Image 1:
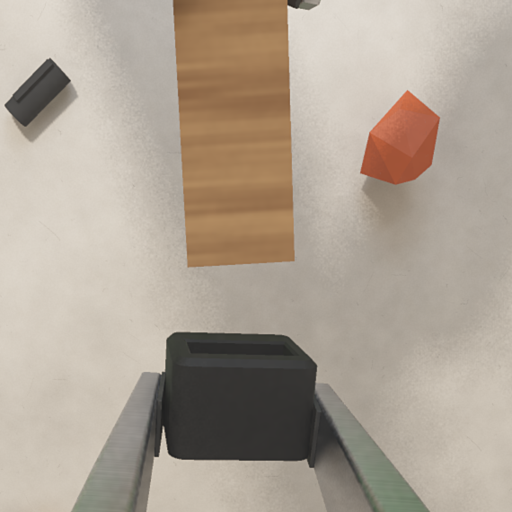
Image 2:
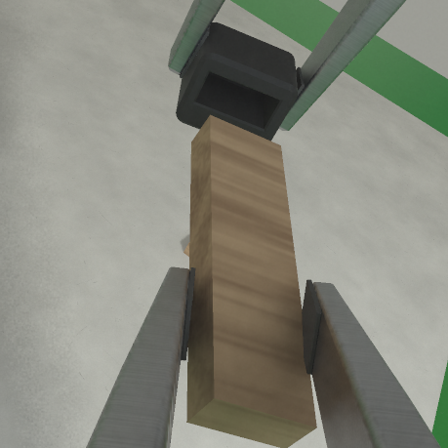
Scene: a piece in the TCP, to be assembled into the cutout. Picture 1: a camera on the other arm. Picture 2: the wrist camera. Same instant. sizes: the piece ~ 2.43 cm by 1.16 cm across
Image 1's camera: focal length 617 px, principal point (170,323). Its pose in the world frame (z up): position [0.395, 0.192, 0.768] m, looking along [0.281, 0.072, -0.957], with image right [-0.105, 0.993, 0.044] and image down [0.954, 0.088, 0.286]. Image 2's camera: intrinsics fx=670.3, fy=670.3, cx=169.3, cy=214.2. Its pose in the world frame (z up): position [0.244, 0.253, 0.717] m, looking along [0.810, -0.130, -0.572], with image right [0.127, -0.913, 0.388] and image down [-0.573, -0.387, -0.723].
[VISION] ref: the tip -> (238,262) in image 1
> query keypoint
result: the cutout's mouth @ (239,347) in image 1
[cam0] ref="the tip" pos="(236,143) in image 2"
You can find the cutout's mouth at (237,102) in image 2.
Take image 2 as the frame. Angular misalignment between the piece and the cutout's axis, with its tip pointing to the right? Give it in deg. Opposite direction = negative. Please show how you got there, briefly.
Tip at (236,143)
50 mm back along its center line: (243,274)
If it were straight, that would be at (231,259)
The difference has a component of 13.0 px to the right
At about 4.1 px/mm, that's 13.0 / 4.1 = 3.2 mm
Its back end leans asin(3.2 / 50) = 4° that way, so its tip points to the left
Answer: -4

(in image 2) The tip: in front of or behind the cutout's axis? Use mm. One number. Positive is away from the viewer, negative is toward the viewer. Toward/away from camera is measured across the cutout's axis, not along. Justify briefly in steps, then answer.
Image 2: tip at (236,143), cutout at (237,102)
Image 1: tip at (238,262), cutout at (239,347)
Let g be the gap along the axis, d the offset away from image 2's camera, and s the offset to the right in image 2
s ≈ 0.2 mm
In image 2 it looks 12.3 mm out along the axis: 0.51 g + 0.86 d = 12.3
In image 1 it looks 19.8 mm out along the axis: 0.97 g + 0.21 d - 0.14 s = 19.8
Solving: g = 19.9 mm, d = 2.5 mm
Answer: 2.5

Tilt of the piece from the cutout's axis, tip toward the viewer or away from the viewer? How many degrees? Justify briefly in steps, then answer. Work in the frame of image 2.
Tip at (236,143)
50 mm back along its center line: (243,274)
If it were straight, that would be at (231,259)
The difference has a component of 15.3 px away from the viewer
At about 2.93 px/mm, that's 15.3 / 2.93 = 5.2 mm
Its back end leans asin(5.2 / 50) = 6° that way, so its tip points toward the viewer
Answer: 6° toward

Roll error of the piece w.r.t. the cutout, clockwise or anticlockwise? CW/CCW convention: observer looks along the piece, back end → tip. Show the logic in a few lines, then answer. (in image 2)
Across its tip, its midline runs from (200,128) to (270,158)
Matched to the cutout, that would run from (198,131) to (272,155)
So it's rolled about 6° clockwise
Answer: clockwise

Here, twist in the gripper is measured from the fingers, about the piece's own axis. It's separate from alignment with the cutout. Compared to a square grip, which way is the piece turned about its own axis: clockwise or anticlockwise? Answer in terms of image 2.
clockwise
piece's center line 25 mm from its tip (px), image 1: (234,153)
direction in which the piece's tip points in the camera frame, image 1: [0.06, 0.99, 0.16]
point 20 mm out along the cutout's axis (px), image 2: (235,136)
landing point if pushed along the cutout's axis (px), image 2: (237,109)
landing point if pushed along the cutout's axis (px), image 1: (233,344)

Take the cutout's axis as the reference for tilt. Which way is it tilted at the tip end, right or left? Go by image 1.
right
